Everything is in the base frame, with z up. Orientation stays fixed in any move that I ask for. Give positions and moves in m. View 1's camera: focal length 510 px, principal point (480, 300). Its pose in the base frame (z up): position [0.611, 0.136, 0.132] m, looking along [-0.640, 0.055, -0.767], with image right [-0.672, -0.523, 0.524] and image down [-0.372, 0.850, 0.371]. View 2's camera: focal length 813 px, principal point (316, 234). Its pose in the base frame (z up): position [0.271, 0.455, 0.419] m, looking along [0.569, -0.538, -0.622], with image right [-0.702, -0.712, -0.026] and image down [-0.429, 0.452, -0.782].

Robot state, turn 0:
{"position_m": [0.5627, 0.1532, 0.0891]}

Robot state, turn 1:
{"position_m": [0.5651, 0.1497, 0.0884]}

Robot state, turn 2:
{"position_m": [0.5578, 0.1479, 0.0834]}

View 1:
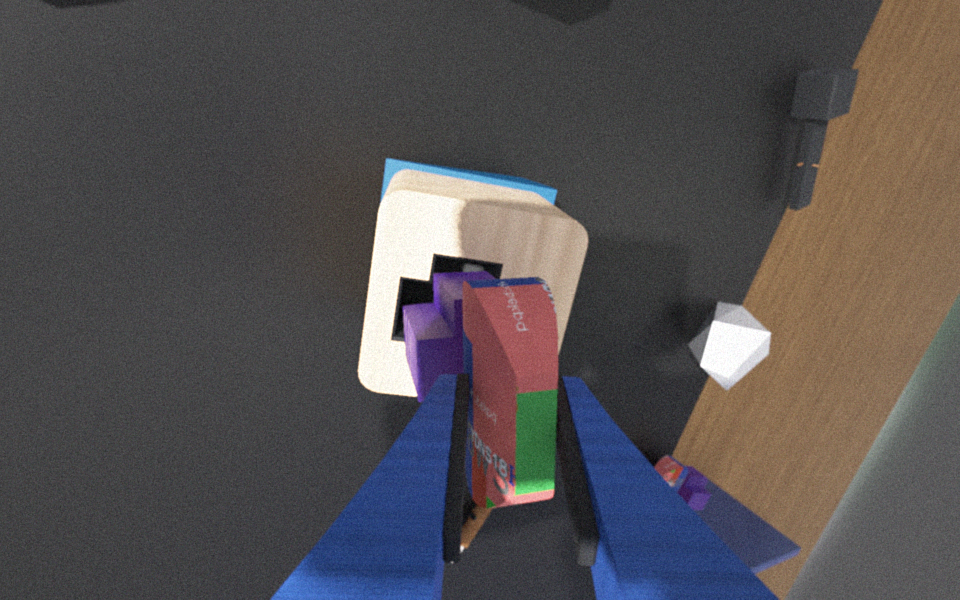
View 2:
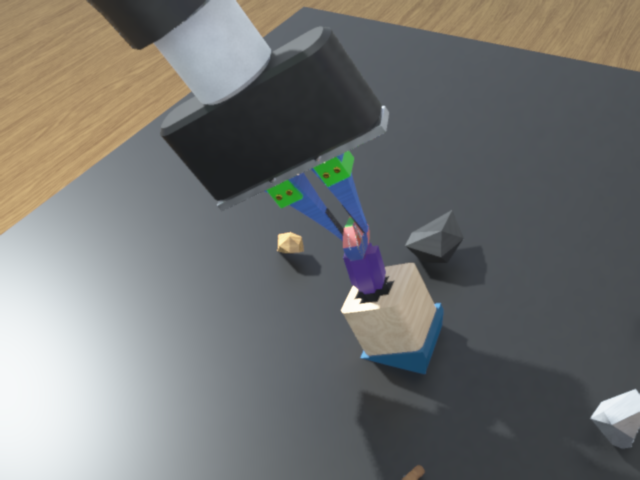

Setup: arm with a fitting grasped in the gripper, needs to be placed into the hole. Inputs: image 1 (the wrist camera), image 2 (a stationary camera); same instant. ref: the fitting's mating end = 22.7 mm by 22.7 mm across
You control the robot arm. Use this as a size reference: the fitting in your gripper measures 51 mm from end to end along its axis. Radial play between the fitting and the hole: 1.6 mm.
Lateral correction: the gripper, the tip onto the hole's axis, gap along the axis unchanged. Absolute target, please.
[0.5566, 0.1482, 0.0839]
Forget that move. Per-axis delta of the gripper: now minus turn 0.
[-0.0049, -0.0053, -0.0057]
